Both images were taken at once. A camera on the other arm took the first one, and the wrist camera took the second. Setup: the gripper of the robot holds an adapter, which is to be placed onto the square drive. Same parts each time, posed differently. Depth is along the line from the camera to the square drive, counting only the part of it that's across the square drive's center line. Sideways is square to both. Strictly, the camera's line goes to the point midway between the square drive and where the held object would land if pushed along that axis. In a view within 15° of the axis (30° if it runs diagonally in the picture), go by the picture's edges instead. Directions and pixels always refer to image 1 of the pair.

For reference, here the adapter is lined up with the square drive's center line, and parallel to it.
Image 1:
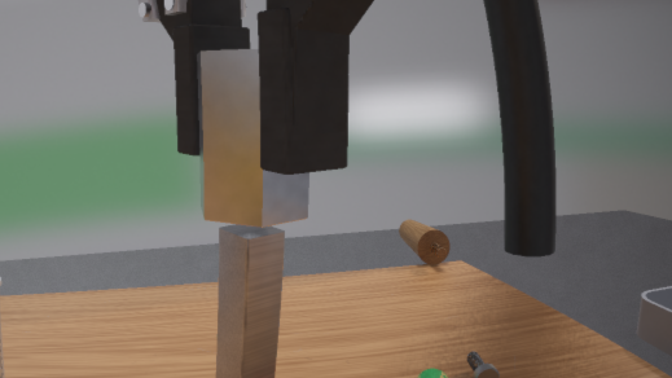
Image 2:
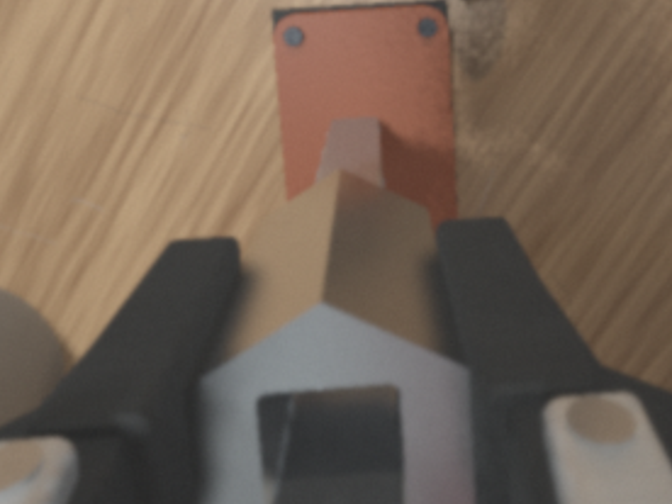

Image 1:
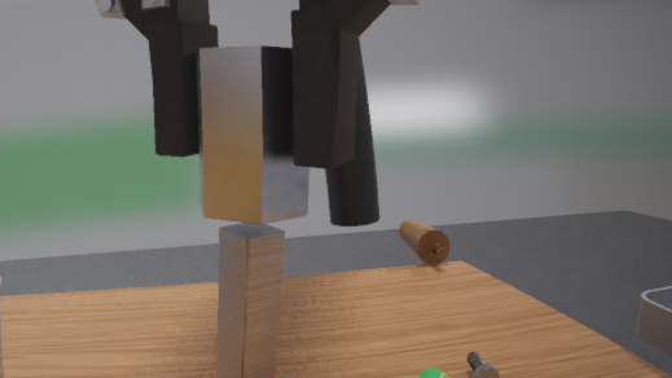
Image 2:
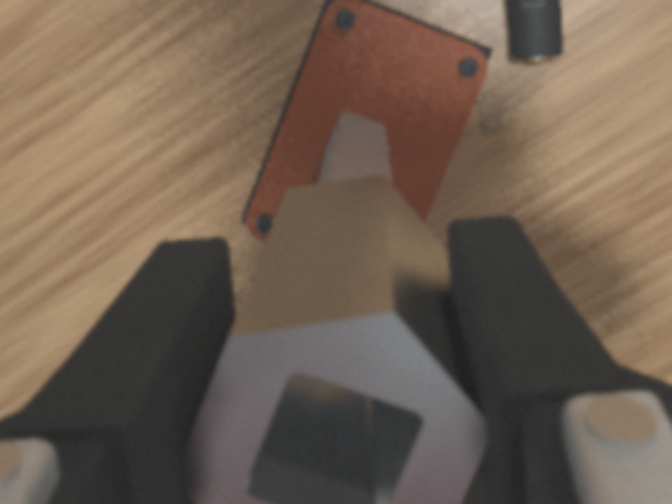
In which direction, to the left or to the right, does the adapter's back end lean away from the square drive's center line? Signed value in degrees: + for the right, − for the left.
-0.1
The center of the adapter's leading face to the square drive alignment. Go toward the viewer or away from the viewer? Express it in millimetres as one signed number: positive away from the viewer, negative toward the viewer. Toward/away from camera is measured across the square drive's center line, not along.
0.1
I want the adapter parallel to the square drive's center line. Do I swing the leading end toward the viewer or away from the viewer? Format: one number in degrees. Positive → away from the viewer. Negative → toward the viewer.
0.2

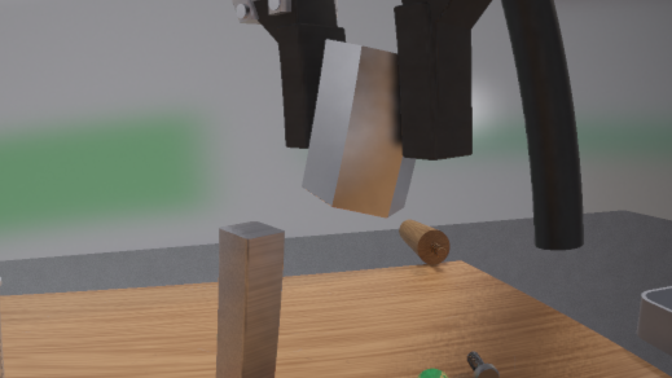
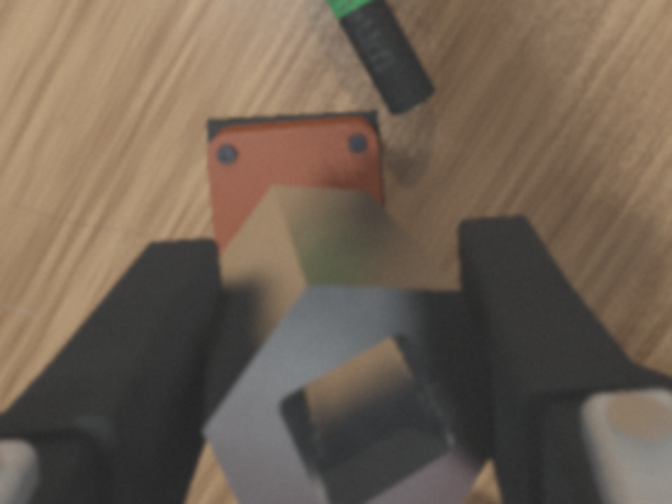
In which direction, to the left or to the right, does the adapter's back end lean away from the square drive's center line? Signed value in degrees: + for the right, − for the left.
9.2
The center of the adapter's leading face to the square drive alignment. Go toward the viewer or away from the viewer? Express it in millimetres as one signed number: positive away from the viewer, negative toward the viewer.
-12.4
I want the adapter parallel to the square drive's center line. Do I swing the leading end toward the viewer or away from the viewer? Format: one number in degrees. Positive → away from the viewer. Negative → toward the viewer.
-4.7

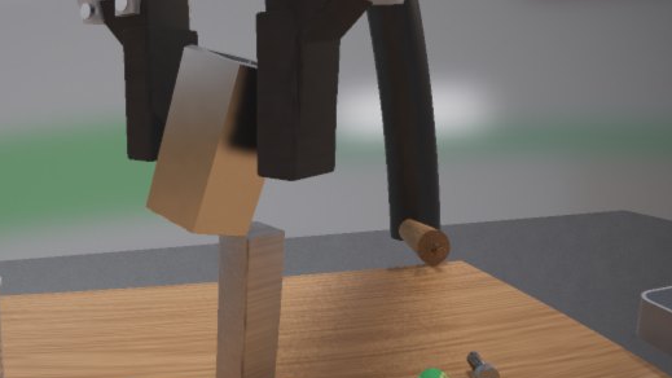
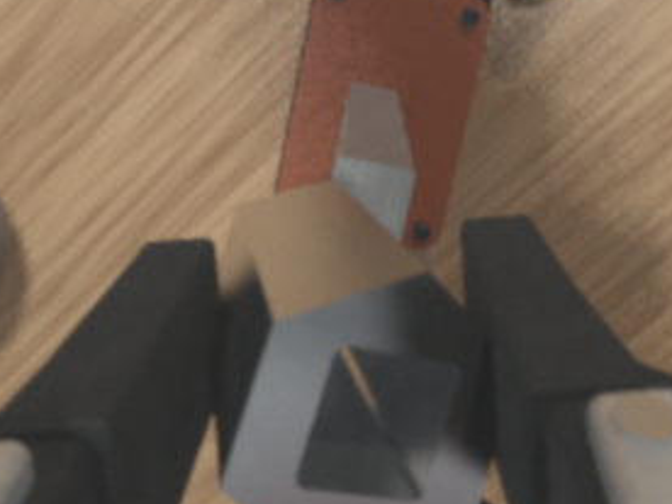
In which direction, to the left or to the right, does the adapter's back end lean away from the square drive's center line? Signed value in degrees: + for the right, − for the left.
16.0
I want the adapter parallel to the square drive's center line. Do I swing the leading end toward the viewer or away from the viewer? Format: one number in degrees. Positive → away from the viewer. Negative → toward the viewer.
-7.0
